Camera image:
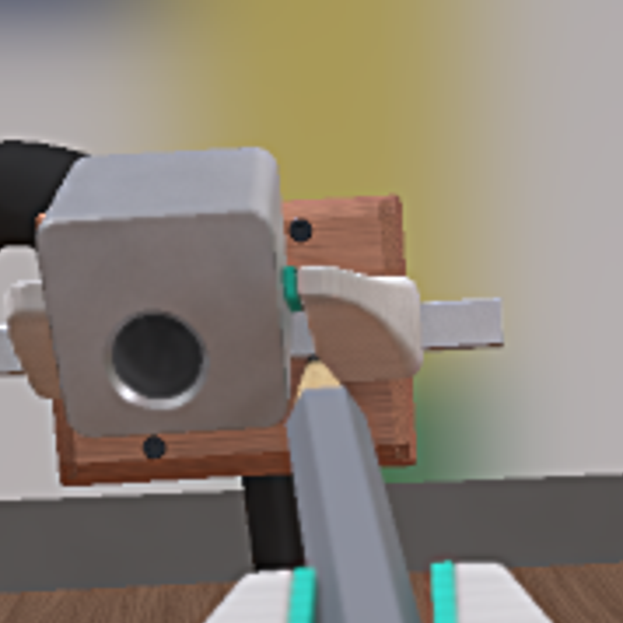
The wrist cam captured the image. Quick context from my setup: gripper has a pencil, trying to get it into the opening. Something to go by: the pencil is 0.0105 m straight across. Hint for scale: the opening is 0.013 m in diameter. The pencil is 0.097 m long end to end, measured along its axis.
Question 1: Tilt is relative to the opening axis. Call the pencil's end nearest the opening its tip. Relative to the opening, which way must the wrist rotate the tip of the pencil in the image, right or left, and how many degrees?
Right, 4 degrees
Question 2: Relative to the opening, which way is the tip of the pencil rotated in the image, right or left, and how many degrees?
Left, 4 degrees
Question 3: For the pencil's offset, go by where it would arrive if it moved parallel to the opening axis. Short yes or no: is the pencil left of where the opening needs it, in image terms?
No
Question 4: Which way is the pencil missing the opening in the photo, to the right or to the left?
It's missing it to the right.
